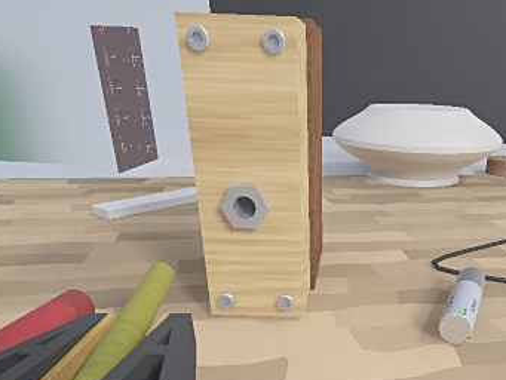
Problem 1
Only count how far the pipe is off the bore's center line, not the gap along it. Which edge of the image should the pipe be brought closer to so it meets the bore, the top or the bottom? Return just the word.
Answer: top

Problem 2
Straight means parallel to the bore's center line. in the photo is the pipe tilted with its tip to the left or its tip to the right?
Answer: left

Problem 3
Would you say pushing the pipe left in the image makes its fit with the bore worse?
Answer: Yes

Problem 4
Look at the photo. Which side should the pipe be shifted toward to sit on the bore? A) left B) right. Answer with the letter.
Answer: B

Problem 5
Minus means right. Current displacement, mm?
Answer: 17.8 mm

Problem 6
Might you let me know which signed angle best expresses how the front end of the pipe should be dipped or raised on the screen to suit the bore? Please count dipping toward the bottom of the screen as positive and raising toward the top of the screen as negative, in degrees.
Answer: -2.8°

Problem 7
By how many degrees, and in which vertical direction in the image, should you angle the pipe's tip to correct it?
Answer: 2.8° up

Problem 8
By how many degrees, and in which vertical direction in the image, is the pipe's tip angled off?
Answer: 2.8° down
